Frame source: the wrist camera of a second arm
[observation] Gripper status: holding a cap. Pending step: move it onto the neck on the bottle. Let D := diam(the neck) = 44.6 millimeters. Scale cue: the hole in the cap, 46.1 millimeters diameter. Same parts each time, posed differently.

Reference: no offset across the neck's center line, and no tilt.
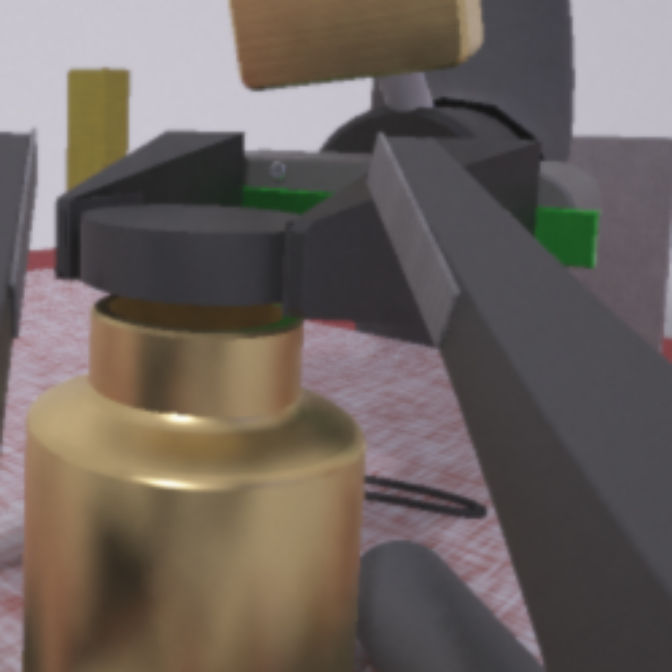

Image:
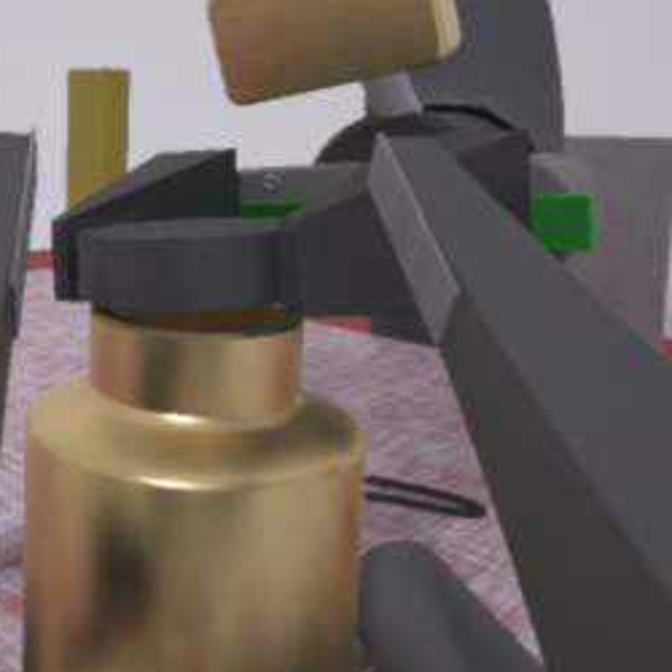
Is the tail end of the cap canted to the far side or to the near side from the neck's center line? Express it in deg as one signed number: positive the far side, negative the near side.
+3
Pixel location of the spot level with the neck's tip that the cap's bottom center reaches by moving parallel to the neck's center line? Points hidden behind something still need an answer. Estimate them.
(195, 308)

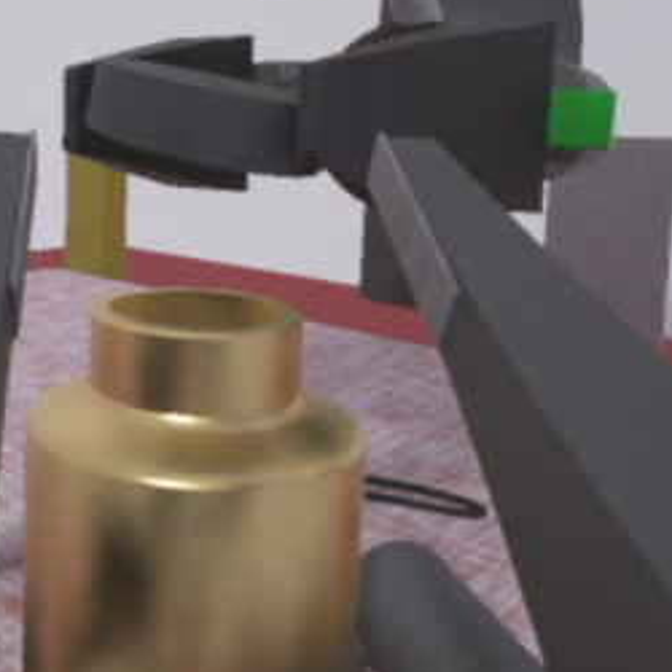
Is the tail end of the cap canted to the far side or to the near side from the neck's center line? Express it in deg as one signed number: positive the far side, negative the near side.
-6
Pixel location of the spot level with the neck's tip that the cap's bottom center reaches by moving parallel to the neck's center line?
(195, 308)

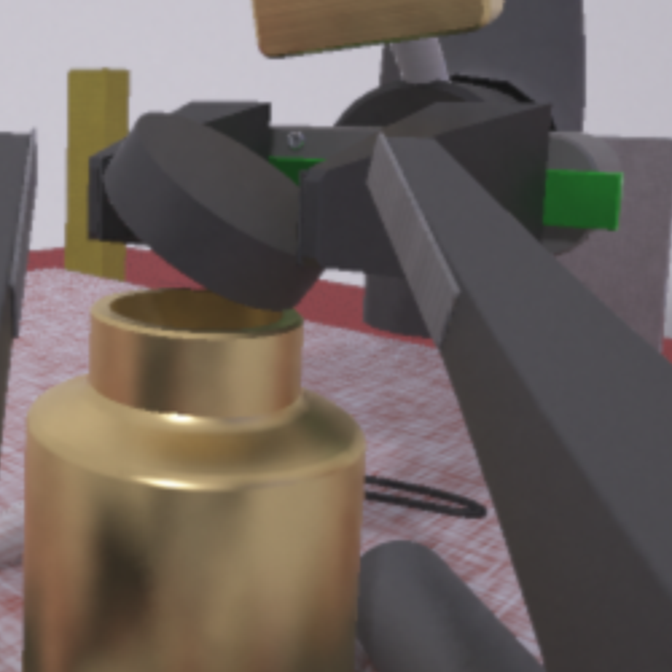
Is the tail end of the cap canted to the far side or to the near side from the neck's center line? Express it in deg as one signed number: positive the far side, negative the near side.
-18
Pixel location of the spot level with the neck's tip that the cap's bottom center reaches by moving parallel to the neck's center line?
(200, 306)

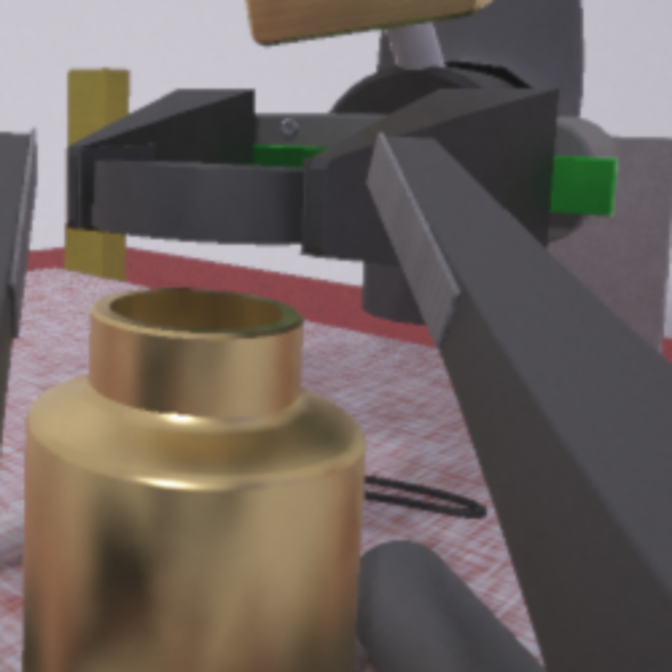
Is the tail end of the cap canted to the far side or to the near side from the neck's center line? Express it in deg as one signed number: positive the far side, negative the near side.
+2
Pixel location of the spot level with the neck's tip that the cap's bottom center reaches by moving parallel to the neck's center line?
(207, 310)

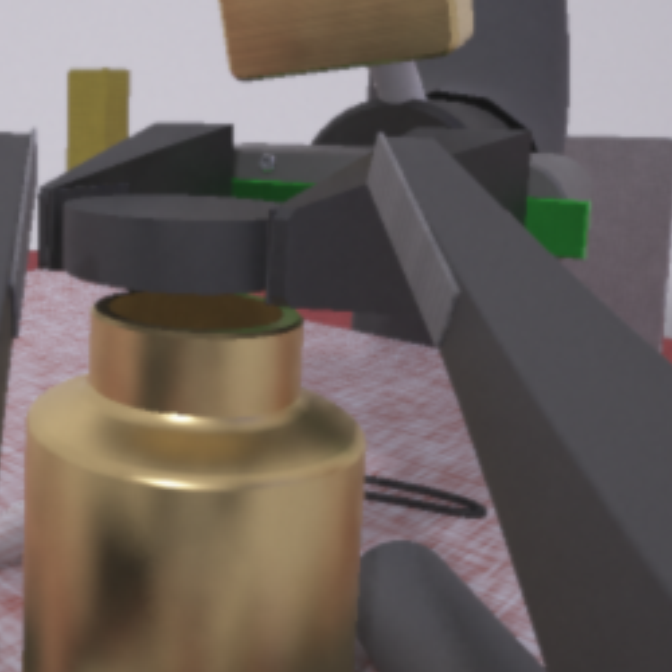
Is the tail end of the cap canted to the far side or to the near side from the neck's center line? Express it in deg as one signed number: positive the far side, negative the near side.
0
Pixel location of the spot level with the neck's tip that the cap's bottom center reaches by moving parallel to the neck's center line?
(179, 310)

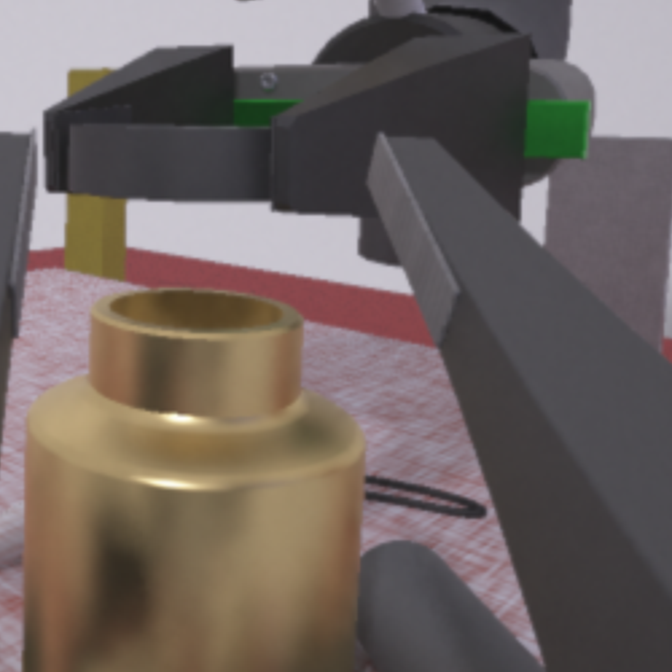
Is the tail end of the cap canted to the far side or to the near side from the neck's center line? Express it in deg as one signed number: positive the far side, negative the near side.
0
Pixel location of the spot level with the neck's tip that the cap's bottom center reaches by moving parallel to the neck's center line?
(180, 305)

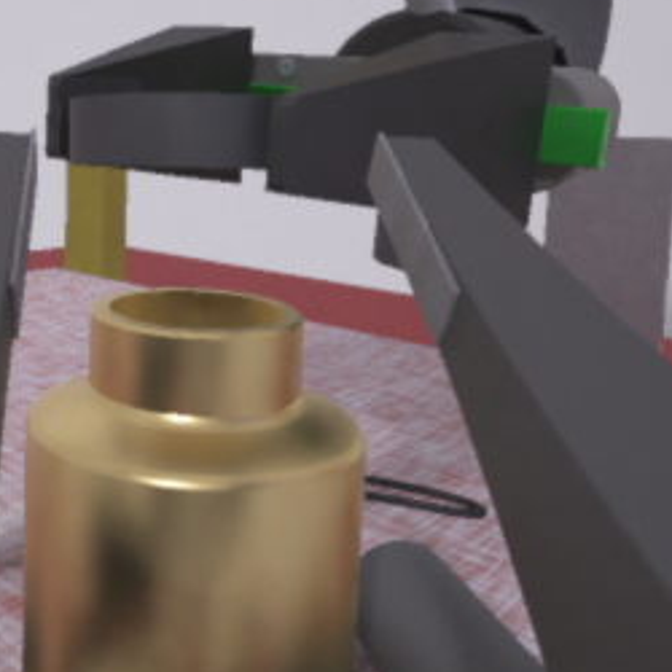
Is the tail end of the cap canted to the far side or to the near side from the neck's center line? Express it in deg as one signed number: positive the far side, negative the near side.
+3
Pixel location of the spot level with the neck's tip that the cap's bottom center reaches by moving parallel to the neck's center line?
(182, 307)
